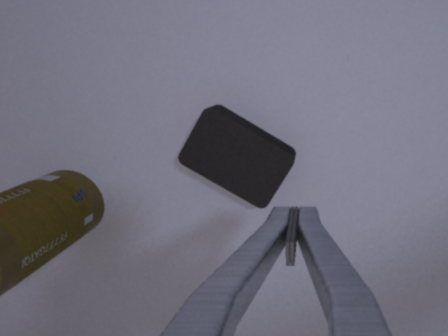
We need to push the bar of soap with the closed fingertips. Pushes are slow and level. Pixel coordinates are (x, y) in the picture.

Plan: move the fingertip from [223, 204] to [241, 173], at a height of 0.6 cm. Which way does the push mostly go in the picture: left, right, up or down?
up

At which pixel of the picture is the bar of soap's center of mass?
[239, 155]

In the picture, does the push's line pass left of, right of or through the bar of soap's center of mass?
Right of it

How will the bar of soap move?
It slides, and turns counterclockwise by about 20° (seen from above).
